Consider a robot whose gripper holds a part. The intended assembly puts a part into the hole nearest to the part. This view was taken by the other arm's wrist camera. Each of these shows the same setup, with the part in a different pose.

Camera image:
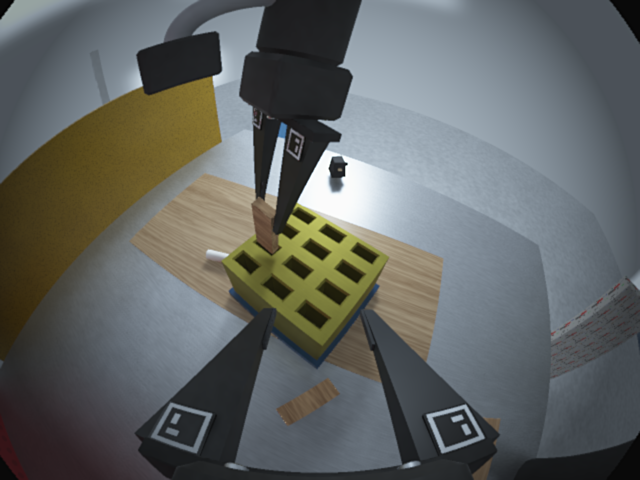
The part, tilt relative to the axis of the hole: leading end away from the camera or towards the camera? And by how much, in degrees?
away, 13.1 deg

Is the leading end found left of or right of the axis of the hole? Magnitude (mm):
right, 0.6 mm

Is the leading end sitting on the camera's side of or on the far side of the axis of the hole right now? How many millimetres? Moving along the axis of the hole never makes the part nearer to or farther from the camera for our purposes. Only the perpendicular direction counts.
camera's side, 5.8 mm

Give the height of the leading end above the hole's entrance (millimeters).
7.6 mm

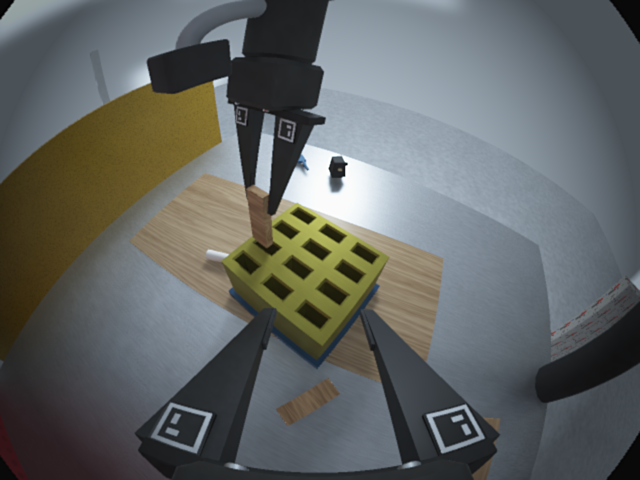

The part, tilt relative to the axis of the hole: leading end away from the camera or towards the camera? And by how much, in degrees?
towards, 1.8 deg

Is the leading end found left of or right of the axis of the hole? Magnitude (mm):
left, 4.0 mm

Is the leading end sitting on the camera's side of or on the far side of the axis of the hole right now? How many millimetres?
far side, 5.8 mm

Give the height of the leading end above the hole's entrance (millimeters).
1.6 mm

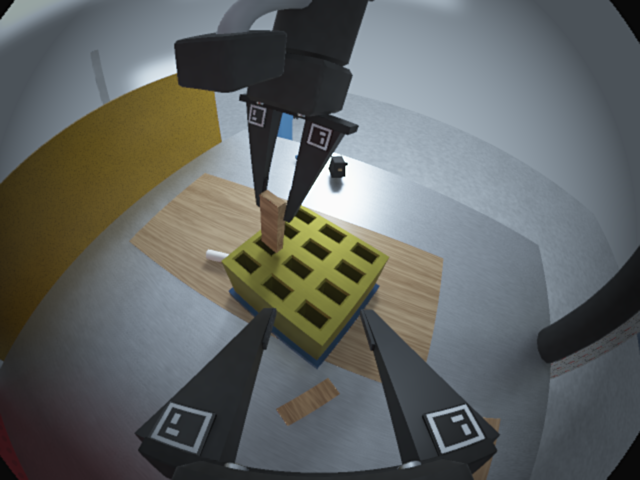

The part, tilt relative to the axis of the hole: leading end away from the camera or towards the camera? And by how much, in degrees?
away, 3.7 deg

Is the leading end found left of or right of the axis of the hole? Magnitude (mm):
right, 5.7 mm

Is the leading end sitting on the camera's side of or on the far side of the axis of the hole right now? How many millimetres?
camera's side, 5.3 mm

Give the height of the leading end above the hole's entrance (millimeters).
5.9 mm

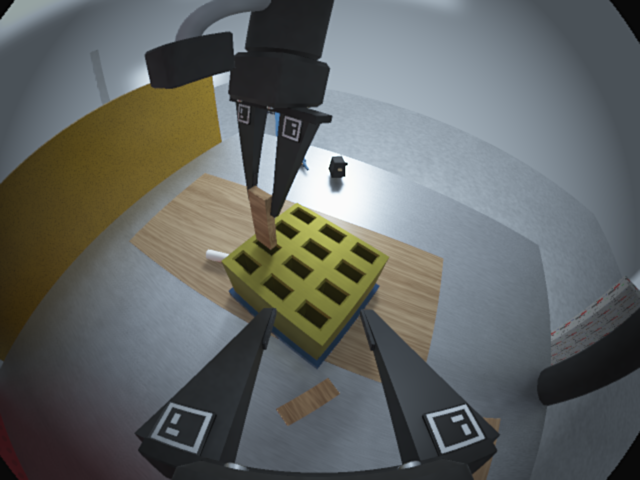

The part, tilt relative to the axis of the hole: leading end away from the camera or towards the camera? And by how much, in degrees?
0.0 deg

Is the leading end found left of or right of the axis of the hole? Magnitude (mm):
0.0 mm

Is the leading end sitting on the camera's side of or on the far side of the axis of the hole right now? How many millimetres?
0.0 mm

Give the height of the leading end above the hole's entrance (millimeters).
5.6 mm

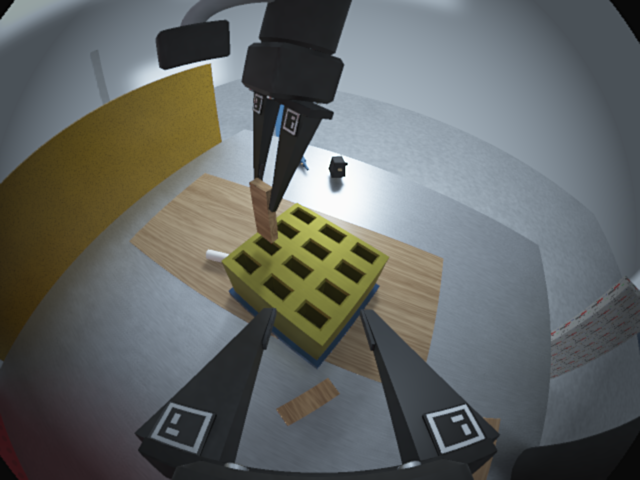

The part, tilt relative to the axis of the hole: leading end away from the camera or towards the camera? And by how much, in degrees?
0.0 deg

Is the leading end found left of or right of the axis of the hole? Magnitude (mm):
right, 2.1 mm

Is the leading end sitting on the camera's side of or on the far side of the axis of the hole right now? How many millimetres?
far side, 2.7 mm

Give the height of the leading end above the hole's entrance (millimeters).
12.4 mm

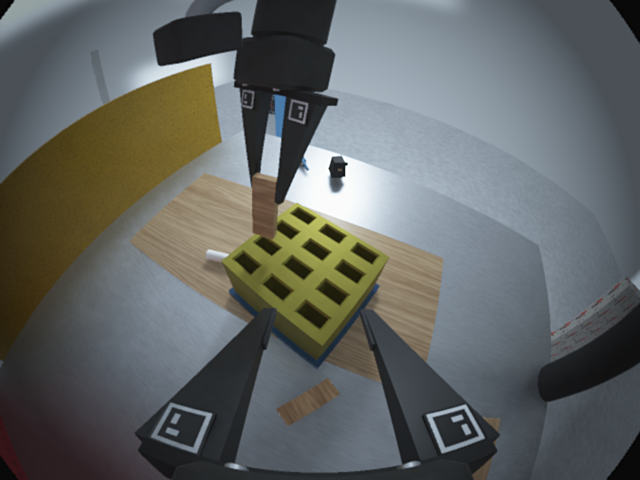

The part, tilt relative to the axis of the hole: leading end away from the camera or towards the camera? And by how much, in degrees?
towards, 4.8 deg

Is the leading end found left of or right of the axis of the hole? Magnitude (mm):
left, 0.8 mm

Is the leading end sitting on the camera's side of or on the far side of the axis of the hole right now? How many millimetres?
far side, 1.0 mm

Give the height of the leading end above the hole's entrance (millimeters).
17.5 mm

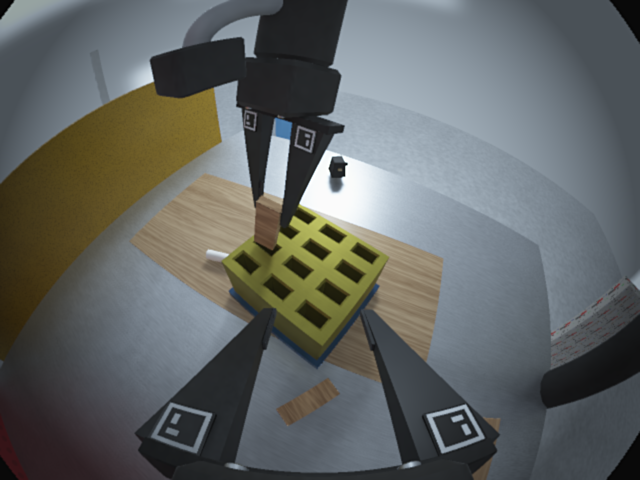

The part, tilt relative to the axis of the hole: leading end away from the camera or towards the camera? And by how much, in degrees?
away, 11.6 deg

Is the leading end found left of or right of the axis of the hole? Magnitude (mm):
left, 1.5 mm

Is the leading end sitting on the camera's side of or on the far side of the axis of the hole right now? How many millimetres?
far side, 1.5 mm

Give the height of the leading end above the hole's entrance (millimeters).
3.1 mm

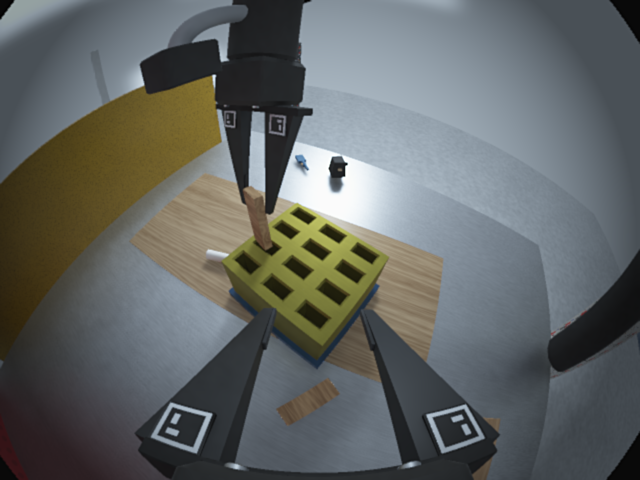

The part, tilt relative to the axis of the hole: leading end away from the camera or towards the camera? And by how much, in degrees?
towards, 4.5 deg

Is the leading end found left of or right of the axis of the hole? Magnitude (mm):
left, 3.5 mm

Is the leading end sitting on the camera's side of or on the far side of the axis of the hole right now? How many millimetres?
far side, 3.1 mm

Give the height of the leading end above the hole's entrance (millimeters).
1.2 mm
